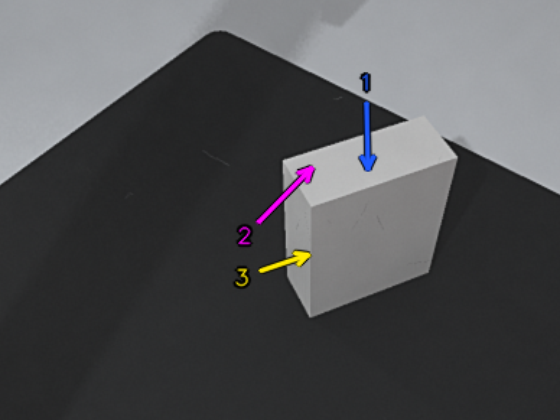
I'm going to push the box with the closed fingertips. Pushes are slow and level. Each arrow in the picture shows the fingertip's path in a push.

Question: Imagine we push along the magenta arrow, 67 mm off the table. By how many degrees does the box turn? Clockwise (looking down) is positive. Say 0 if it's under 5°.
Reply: 31
